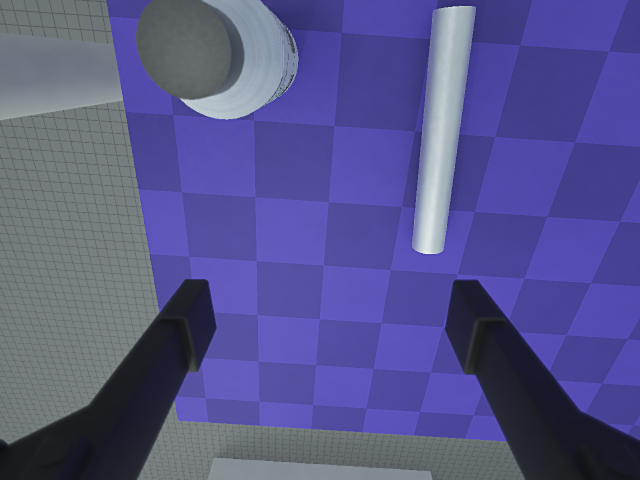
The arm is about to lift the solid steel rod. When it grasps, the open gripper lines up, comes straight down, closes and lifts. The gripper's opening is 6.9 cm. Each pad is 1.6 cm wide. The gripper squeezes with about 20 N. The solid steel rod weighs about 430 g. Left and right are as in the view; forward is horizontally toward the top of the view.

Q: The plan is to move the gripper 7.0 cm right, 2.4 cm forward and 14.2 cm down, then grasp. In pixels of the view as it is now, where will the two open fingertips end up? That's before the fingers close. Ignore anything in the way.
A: (386, 137) and (499, 136)

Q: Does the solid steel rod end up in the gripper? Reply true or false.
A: true

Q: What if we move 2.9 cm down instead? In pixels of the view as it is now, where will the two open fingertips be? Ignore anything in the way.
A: (236, 257) and (423, 257)

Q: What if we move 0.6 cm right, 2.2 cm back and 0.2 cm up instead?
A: (240, 364) and (459, 366)
